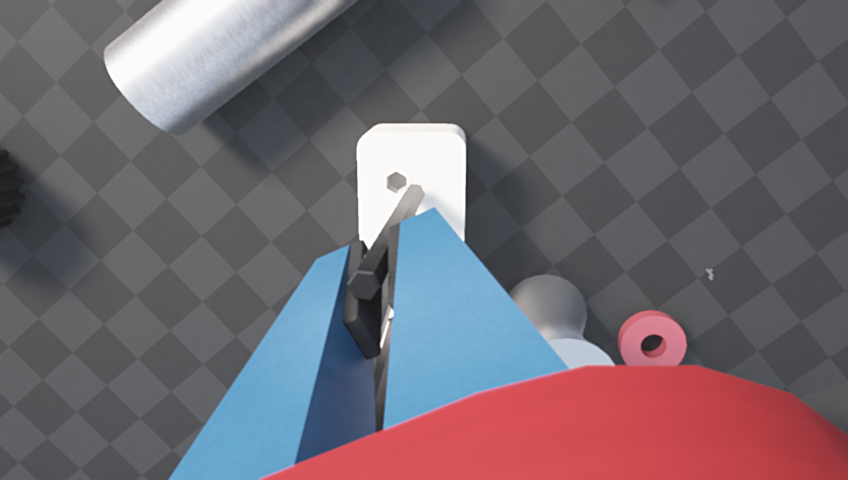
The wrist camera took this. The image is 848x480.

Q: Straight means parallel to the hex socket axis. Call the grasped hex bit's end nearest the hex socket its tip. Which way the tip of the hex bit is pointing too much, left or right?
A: It points too much to the right.
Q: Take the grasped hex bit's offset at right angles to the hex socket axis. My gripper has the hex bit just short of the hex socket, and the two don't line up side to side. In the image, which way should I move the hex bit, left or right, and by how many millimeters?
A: Left, 4.8 mm
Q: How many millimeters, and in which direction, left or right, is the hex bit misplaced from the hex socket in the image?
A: 4.8 mm, right
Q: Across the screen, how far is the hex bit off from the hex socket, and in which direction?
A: 4.8 mm to the right
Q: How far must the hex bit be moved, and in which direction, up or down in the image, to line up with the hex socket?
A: 1.8 mm up
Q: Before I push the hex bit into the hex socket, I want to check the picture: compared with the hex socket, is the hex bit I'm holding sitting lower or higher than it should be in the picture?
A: lower
